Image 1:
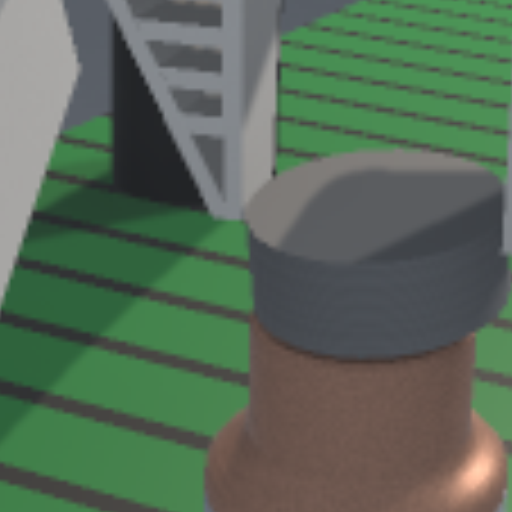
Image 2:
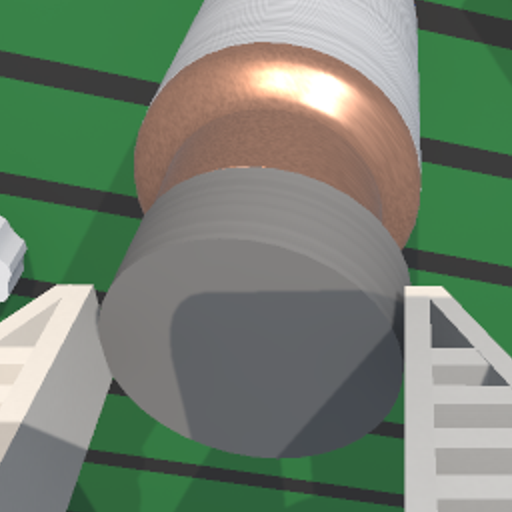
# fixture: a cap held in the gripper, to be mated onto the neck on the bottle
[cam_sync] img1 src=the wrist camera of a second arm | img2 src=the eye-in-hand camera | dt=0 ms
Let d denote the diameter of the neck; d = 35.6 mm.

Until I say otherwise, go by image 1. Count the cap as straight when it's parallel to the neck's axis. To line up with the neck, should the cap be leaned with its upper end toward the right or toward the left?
Its upper end should be leaned toward the right.
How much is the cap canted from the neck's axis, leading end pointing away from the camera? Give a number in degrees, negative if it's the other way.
4
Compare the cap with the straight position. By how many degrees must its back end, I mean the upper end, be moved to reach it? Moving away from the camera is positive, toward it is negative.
+4°
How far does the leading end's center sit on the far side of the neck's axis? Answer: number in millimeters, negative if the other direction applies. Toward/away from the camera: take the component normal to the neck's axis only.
0
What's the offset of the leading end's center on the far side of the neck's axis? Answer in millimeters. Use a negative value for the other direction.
0
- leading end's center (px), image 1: (383, 291)
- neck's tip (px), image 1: (365, 313)
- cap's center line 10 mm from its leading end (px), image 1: (380, 234)
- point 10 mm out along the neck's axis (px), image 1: (367, 255)
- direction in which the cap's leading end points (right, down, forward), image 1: [0.01, 0.94, 0.35]
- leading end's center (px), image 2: (273, 285)
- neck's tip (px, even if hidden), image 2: (259, 276)
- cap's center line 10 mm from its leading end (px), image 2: (259, 332)
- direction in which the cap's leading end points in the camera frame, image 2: [0.07, -0.70, 0.71]
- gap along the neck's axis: 4 mm
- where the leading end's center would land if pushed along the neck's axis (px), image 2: (275, 271)
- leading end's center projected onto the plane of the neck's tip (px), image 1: (382, 312)
